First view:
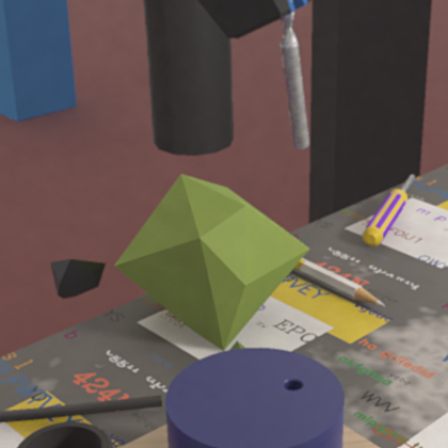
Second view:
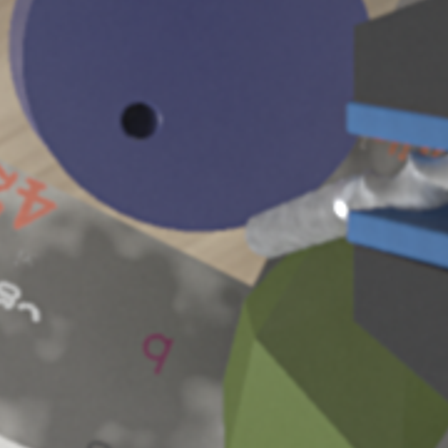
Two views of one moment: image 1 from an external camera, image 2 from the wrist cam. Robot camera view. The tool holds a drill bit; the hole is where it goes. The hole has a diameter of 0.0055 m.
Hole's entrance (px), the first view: (293, 384)
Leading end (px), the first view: (301, 145)
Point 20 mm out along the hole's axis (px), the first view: (293, 325)
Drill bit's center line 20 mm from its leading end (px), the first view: (293, 79)
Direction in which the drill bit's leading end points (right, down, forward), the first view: [0.10, 0.74, 0.67]
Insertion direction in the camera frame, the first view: [-0.01, 0.90, 0.43]
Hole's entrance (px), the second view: (140, 121)
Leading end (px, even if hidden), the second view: (265, 235)
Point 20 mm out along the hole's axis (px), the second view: (168, 142)
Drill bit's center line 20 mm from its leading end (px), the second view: (325, 214)
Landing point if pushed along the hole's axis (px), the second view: (131, 126)
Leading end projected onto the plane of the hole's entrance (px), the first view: (298, 384)
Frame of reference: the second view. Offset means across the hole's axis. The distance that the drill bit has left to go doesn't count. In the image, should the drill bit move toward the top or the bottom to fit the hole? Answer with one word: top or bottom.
top
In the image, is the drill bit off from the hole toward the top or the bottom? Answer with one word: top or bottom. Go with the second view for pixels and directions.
bottom
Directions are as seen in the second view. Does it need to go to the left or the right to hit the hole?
right
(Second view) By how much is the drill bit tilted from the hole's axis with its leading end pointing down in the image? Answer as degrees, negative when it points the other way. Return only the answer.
18
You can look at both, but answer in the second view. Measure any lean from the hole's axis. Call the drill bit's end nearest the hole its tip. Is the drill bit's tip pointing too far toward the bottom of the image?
Yes
